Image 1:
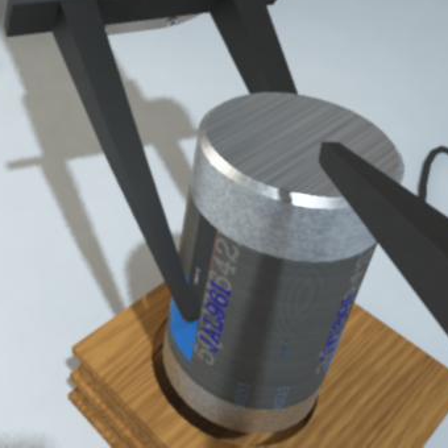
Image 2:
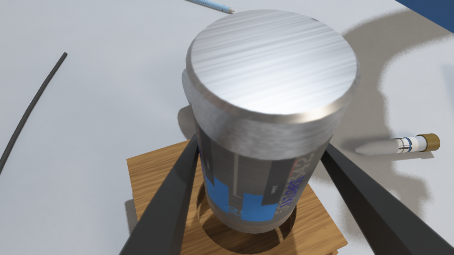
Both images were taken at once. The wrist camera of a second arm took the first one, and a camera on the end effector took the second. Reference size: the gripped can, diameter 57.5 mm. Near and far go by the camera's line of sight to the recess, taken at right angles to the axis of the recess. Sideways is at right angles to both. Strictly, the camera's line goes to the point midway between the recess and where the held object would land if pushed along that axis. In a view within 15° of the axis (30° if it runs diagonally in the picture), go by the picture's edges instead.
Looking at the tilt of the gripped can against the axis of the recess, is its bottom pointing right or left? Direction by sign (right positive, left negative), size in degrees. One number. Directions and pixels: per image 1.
3
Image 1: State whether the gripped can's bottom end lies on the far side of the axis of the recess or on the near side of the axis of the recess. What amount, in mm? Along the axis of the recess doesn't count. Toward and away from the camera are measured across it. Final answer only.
near side, 5.5 mm
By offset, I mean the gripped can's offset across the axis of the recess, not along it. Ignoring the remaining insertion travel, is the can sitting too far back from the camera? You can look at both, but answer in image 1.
No.
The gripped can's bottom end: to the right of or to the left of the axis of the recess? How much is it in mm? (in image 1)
right, 1.6 mm
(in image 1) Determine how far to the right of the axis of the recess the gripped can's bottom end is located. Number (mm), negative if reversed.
1.6
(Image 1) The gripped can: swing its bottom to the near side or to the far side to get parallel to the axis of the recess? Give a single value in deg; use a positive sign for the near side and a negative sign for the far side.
-2
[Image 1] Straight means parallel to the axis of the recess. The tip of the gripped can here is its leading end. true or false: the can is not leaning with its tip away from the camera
true
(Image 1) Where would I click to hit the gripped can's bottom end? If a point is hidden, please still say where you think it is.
(238, 365)
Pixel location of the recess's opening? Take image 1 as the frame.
(233, 365)
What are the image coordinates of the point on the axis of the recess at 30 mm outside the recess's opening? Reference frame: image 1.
(249, 317)
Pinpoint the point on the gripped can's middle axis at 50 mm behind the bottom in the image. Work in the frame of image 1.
(263, 271)
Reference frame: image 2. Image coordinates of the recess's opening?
(246, 201)
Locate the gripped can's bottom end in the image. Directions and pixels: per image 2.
(250, 188)
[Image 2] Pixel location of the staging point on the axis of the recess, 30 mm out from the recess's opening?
(248, 178)
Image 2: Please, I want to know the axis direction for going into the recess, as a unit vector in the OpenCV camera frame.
[0.01, 0.65, 0.76]
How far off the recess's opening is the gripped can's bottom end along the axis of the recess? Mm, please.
8.8 mm
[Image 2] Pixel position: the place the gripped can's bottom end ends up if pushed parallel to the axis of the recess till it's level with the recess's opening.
(250, 194)
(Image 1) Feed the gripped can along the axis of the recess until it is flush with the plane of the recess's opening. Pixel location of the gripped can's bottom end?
(233, 378)
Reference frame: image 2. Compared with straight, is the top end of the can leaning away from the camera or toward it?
Toward
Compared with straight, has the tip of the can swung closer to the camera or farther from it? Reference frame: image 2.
farther
